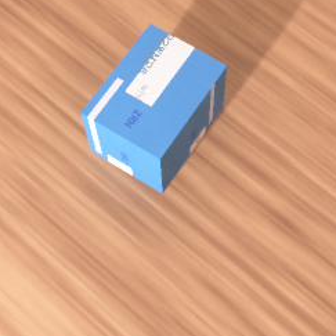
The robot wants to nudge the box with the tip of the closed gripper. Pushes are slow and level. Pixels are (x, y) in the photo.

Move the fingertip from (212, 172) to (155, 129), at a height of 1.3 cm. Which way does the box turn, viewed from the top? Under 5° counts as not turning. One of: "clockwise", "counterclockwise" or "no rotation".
clockwise
